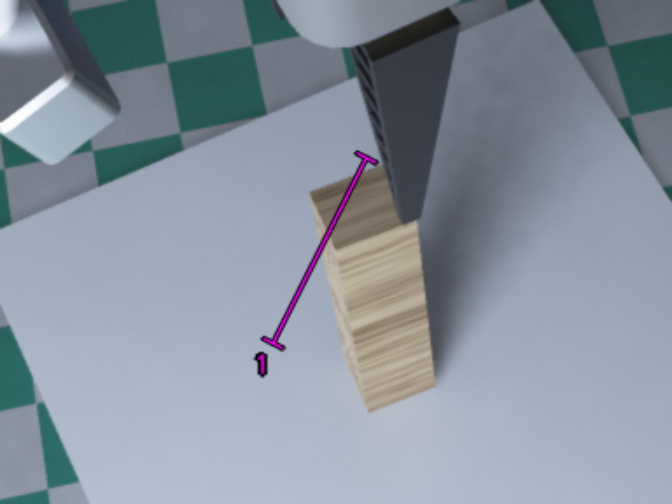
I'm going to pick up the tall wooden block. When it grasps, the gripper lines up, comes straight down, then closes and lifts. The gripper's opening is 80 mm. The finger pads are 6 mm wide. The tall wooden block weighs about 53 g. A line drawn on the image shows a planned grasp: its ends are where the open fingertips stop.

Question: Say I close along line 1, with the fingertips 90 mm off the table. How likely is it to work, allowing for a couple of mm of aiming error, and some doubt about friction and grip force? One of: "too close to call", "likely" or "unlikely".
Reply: unlikely
